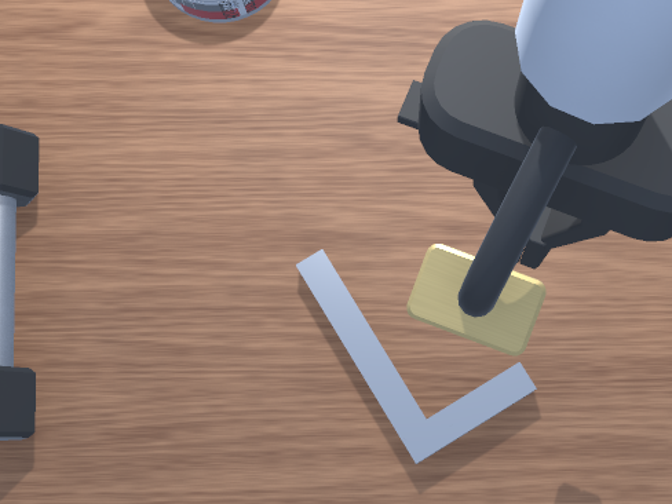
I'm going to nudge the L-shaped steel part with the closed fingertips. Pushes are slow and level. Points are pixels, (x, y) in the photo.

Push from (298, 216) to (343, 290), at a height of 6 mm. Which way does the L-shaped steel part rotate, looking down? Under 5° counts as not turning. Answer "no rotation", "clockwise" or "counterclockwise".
no rotation
